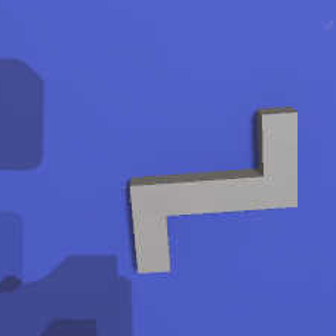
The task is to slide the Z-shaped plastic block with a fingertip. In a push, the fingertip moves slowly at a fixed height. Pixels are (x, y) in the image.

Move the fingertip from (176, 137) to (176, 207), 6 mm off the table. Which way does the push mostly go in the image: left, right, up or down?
down

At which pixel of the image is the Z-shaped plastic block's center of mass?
(213, 191)

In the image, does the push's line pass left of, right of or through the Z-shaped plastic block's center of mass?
Left of it

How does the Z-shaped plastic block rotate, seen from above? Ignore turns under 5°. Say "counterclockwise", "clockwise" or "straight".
counterclockwise
